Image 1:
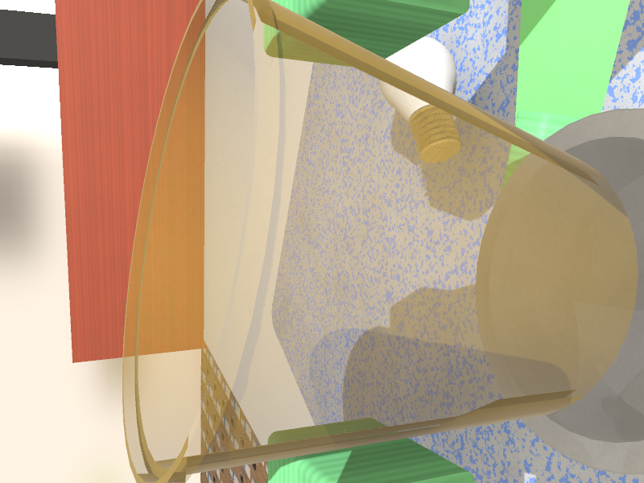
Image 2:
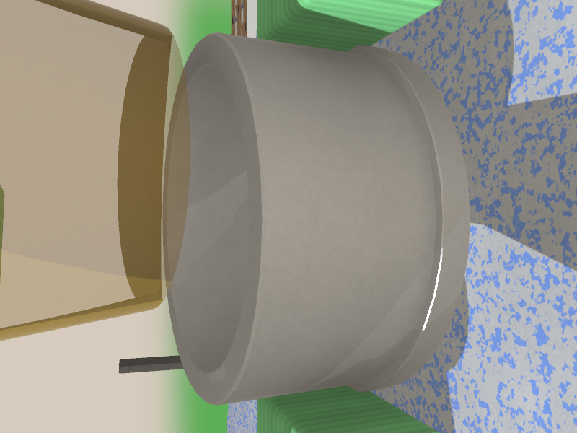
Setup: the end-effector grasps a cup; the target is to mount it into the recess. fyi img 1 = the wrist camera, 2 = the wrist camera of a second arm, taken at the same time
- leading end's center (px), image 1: (519, 280)
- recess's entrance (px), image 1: (590, 285)
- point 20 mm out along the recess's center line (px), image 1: (500, 279)
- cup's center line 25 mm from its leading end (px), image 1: (402, 262)
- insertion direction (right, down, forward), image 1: [0.90, 0.08, 0.43]
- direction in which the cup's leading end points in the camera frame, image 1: [0.89, 0.15, 0.43]
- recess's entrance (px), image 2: (197, 218)
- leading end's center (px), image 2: (148, 169)
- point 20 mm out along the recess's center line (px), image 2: (70, 218)
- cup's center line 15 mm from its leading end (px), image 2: (50, 163)
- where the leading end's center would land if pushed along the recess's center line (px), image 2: (193, 171)
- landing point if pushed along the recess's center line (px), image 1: (551, 283)
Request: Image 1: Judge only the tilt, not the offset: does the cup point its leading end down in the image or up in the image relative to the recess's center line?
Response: down
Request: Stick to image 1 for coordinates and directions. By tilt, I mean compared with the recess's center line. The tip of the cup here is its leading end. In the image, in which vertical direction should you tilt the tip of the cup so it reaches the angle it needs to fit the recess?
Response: Up
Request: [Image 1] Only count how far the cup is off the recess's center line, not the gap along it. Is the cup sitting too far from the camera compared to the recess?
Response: Yes
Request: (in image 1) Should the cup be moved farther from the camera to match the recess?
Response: No
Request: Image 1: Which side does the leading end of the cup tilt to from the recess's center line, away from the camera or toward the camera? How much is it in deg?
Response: away, 0.1°
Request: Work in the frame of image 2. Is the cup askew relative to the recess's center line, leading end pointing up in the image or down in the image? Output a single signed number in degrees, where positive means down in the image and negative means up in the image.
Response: 1.0
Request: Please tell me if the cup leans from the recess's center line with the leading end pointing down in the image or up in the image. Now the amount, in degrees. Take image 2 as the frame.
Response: down, 1.0°
